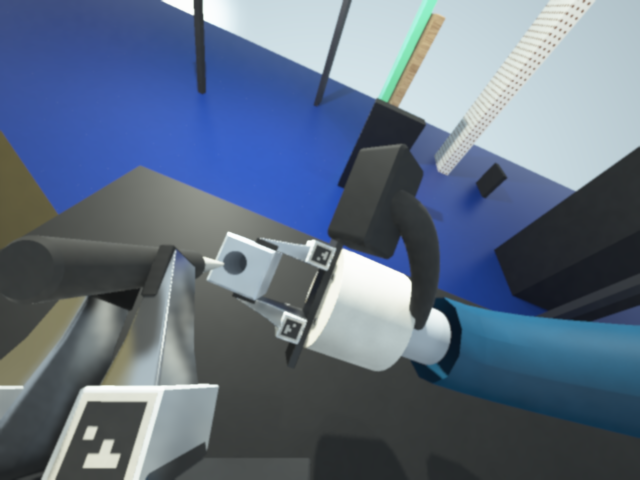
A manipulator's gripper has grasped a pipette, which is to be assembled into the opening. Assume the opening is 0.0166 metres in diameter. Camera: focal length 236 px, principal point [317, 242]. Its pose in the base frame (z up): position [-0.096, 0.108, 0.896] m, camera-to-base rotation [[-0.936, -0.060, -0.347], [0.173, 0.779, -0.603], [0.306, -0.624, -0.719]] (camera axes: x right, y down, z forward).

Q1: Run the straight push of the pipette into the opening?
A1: Yes. It's lined up and straight, so push it straight in.
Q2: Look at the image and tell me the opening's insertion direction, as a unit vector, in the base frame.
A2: [-0.33, -0.54, -0.77]
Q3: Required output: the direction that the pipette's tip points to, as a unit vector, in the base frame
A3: [-0.33, -0.54, -0.77]
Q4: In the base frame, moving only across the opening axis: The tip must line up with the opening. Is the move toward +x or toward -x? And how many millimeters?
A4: 1.9 mm -x
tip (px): [222, 264]
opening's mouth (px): [234, 262]
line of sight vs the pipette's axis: 21°
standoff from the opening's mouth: 17.0 mm
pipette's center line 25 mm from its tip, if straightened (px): [203, 264]
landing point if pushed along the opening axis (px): [231, 264]
